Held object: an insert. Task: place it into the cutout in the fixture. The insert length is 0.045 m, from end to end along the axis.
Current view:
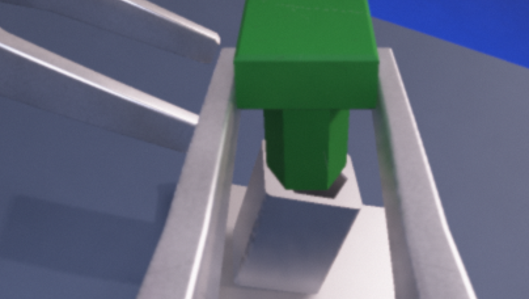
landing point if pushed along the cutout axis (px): (292, 204)

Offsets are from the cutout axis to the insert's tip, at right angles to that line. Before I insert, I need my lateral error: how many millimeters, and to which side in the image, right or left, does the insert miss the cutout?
1.6 mm, left

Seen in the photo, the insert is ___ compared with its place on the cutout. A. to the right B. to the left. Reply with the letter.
B
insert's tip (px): (306, 168)
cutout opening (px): (310, 172)

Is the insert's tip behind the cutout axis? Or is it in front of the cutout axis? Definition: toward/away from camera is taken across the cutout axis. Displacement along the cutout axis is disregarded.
in front

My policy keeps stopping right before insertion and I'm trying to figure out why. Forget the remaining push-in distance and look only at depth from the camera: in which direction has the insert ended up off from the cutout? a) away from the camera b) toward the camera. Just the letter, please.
b
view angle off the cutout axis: 53 deg
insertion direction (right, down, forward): [-0.29, 0.84, 0.45]

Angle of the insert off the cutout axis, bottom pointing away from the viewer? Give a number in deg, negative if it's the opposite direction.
8

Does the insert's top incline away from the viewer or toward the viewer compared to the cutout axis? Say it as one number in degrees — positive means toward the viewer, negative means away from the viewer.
8
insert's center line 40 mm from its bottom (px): (306, 39)
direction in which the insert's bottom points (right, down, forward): [0.00, 0.84, 0.54]

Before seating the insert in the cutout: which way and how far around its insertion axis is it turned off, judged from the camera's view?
clockwise 5°

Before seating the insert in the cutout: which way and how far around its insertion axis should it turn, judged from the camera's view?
counterclockwise 5°
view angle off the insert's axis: 47 deg

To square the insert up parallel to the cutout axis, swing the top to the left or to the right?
right
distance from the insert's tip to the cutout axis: 1.73 cm
